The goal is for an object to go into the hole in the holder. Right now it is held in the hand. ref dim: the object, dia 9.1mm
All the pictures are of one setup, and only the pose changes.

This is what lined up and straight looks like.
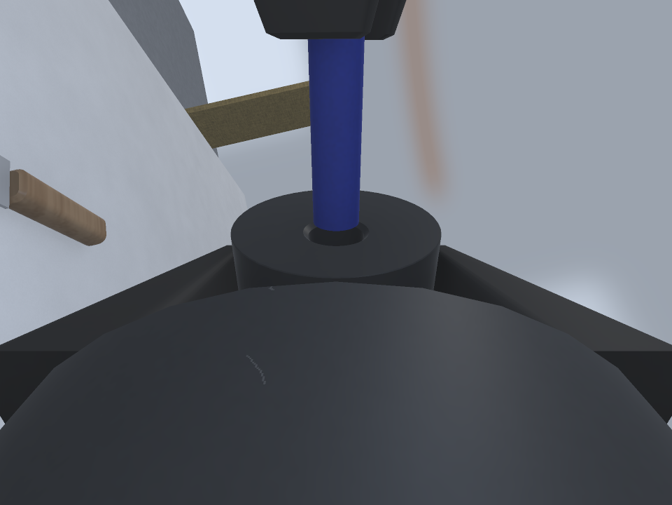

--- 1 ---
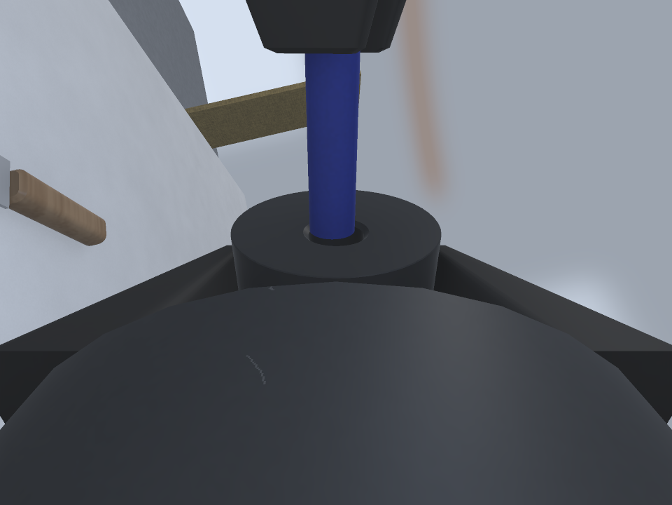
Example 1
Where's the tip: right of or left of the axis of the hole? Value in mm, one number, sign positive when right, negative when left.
-1
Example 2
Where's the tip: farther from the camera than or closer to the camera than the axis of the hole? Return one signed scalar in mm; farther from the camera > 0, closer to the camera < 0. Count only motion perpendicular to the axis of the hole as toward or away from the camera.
0
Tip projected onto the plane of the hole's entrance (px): [332, 230]
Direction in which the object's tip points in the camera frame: [-0.01, 0.88, 0.47]

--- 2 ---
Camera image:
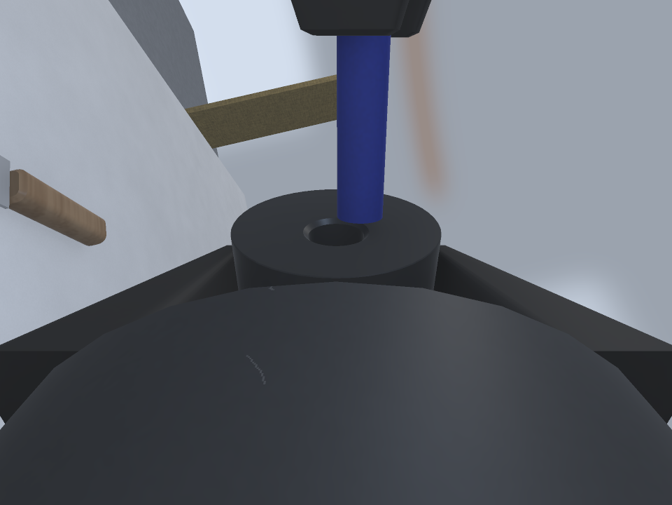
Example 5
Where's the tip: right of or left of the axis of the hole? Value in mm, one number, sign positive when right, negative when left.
5
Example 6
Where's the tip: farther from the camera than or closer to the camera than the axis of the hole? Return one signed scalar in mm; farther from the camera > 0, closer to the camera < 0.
1
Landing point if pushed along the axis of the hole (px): [359, 228]
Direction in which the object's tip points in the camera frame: [0.00, 0.92, 0.39]
